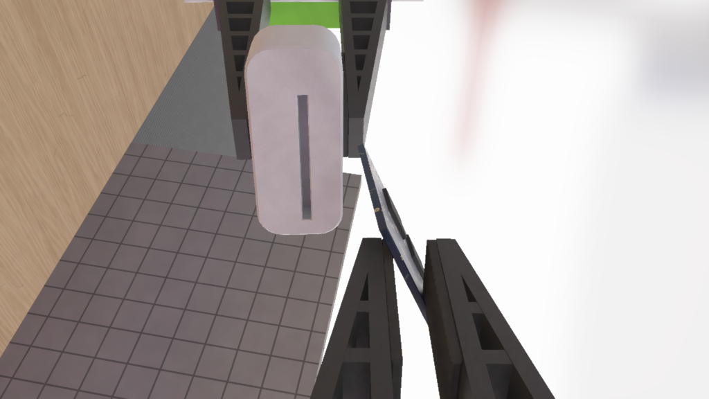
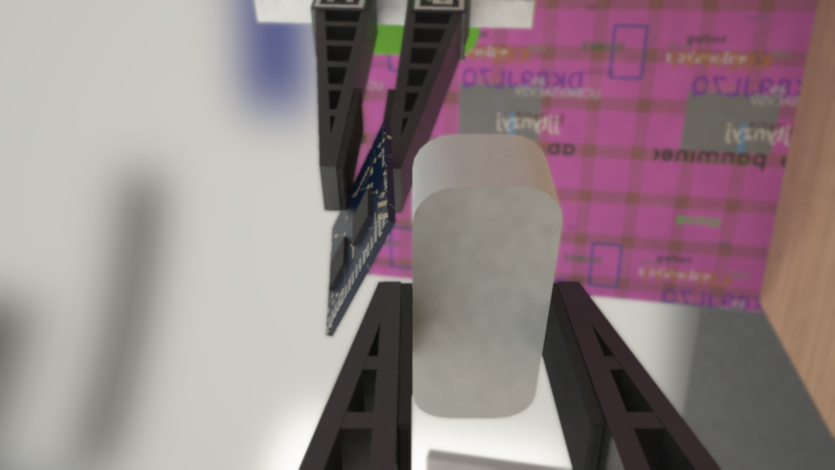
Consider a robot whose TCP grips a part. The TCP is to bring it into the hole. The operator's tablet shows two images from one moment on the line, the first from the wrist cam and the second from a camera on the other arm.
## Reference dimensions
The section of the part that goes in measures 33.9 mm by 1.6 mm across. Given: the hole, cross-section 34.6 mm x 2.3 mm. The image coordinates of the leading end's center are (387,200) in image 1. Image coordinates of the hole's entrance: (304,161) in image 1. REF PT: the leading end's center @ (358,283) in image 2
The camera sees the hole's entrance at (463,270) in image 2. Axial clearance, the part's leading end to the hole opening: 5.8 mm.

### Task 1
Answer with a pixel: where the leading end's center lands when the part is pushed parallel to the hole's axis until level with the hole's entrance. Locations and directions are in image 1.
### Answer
(385,188)

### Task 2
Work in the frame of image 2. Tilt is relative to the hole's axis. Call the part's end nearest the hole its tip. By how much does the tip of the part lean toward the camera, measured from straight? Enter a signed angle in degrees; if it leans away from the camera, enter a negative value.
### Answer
-3°

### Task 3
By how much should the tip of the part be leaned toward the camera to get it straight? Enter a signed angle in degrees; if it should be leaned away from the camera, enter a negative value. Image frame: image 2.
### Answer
3°

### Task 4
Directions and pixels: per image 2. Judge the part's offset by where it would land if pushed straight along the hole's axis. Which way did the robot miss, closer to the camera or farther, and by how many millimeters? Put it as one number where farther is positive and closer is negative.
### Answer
+8.3 mm

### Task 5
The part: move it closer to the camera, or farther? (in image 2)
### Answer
Closer

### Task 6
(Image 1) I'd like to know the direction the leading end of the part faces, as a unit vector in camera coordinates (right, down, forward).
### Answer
[-0.10, -0.50, 0.86]

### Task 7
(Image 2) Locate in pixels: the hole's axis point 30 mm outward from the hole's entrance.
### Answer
(455,182)

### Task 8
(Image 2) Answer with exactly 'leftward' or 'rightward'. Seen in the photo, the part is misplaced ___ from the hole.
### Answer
leftward

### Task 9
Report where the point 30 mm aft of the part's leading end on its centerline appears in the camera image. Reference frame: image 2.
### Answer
(359,193)

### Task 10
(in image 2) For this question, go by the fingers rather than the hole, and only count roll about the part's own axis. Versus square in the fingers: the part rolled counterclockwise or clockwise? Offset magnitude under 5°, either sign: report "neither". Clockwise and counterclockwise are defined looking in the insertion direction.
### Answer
counterclockwise

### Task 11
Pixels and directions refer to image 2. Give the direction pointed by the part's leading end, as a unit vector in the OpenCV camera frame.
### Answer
[0.05, 0.64, -0.77]

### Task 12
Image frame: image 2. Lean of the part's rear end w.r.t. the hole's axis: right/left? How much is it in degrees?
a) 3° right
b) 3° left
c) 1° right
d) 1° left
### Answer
b

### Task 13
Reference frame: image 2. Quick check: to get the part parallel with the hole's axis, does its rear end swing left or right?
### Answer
right

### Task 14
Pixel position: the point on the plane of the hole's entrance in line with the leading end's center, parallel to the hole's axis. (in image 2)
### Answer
(356,302)

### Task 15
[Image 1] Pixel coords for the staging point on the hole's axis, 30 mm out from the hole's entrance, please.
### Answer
(301,233)

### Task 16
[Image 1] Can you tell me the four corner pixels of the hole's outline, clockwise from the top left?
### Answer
(297,95), (307,95), (311,219), (302,219)

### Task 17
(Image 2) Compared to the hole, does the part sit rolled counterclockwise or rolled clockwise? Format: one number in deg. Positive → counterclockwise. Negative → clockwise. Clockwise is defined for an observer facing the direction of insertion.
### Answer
24

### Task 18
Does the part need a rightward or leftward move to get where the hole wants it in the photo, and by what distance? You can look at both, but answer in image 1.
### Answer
Leftward, 19.6 mm

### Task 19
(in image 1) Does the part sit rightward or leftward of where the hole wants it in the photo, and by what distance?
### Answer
Rightward, 19.6 mm
